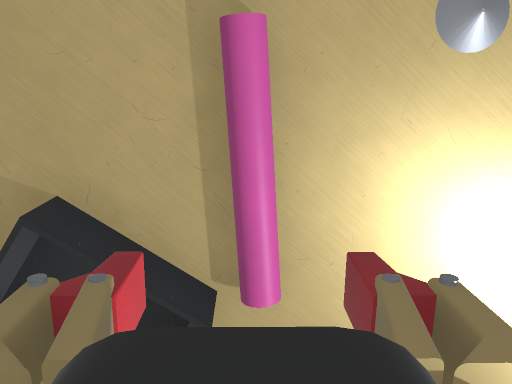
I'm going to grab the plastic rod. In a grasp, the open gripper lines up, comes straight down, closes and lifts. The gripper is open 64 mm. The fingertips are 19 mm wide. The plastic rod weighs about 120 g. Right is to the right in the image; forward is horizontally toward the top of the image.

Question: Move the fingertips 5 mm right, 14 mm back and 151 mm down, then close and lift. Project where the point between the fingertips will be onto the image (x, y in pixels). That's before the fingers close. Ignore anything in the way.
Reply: (253, 200)

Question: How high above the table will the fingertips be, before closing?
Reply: 24 mm

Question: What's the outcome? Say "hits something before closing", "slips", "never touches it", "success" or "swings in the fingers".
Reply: slips

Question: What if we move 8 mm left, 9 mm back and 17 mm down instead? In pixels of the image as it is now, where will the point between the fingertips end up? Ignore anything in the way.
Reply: (223, 282)

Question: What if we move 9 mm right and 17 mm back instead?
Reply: (274, 326)

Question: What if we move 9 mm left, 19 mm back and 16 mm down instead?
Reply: (221, 308)

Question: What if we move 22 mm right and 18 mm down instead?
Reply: (305, 258)

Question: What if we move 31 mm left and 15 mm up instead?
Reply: (136, 303)

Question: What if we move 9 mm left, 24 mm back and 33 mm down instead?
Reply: (224, 299)

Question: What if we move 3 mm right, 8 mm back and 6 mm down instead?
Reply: (255, 294)

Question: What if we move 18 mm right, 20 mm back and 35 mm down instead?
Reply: (289, 286)
